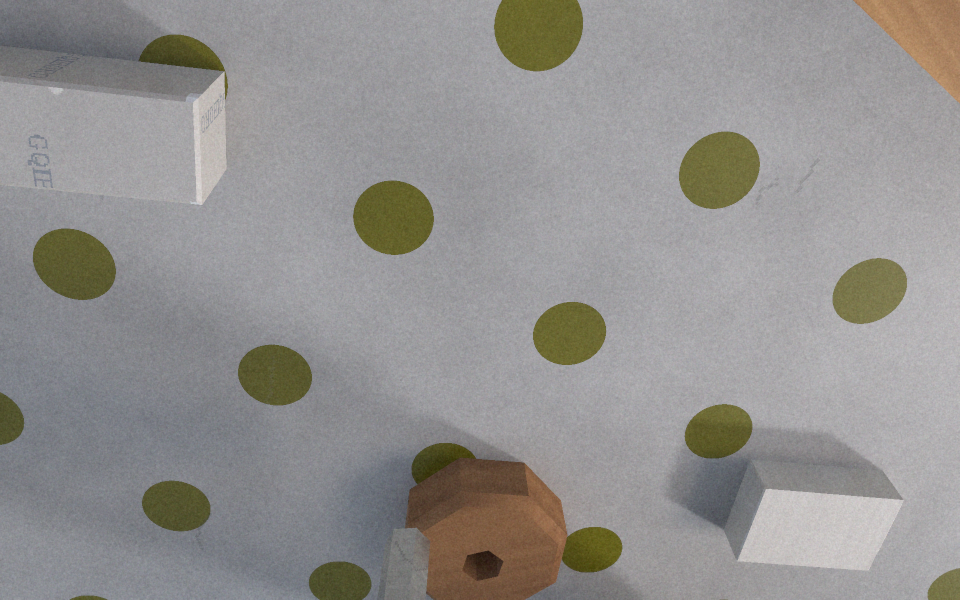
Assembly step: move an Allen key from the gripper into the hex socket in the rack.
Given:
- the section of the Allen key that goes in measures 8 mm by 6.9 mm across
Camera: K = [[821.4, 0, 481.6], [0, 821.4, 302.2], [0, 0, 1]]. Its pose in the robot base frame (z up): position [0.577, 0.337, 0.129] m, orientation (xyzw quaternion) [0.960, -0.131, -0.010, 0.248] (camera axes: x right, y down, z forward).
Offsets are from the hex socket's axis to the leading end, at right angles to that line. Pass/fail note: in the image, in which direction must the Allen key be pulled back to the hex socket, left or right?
Right
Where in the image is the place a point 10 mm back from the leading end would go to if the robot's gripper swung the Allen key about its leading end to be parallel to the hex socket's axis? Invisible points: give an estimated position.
(405, 585)
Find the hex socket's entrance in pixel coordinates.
(482, 565)
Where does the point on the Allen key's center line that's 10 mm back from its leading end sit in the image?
(402, 586)
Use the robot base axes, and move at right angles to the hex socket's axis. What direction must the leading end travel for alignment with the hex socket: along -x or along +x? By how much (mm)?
9 mm +x
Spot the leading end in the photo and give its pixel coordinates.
(407, 540)
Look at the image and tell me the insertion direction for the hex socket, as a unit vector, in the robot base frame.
[0.00, 0.00, -1.00]
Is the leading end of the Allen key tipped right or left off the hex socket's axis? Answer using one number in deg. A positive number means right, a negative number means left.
3
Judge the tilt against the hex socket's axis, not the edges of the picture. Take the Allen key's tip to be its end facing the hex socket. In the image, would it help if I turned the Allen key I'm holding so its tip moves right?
No
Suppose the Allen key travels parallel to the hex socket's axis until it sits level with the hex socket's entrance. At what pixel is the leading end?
(409, 500)
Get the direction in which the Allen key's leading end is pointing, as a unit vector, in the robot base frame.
[0.06, 0.02, -1.00]
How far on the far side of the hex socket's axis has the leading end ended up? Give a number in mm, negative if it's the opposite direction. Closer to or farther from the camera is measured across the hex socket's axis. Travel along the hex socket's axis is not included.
-17
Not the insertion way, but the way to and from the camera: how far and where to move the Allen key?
17 mm farther from the camera
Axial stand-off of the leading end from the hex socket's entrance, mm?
10 mm
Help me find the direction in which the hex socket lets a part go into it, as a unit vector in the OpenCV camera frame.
[-0.05, -0.48, 0.88]
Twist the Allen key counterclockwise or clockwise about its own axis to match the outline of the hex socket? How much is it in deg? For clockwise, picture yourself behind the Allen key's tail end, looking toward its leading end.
9 degrees counterclockwise
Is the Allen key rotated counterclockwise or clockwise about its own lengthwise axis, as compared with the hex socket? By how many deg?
9 degrees clockwise
